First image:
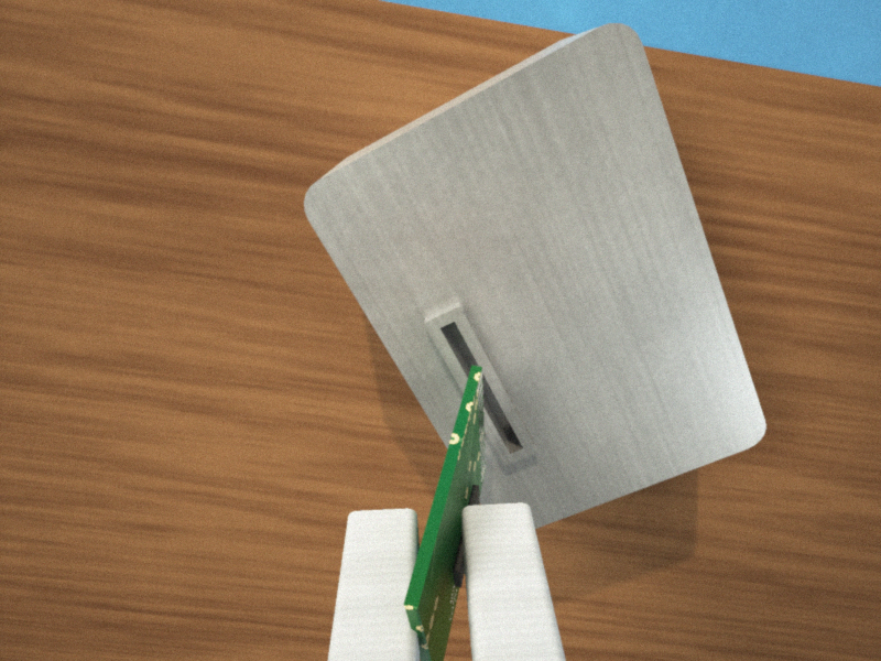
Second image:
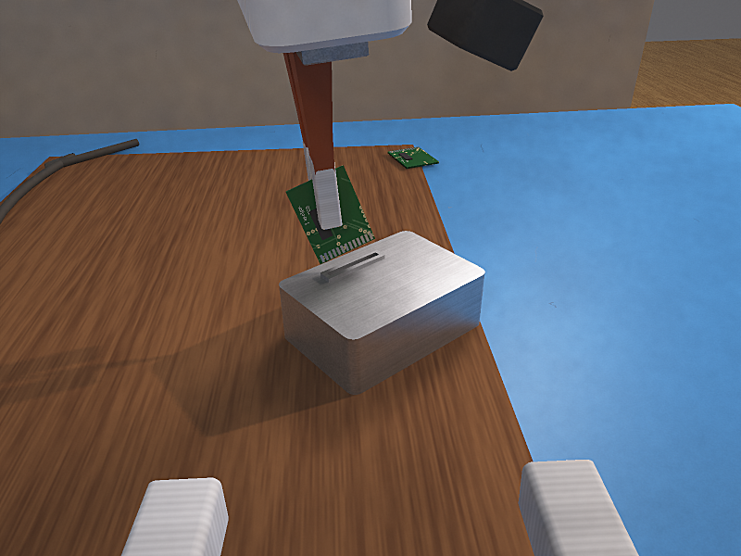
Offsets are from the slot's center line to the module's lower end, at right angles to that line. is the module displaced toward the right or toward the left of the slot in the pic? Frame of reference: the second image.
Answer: toward the left

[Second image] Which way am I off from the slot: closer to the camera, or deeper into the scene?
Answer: Deeper into the scene.

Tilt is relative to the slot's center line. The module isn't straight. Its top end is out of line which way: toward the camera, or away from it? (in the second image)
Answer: away

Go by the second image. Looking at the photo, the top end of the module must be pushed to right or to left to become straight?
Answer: right
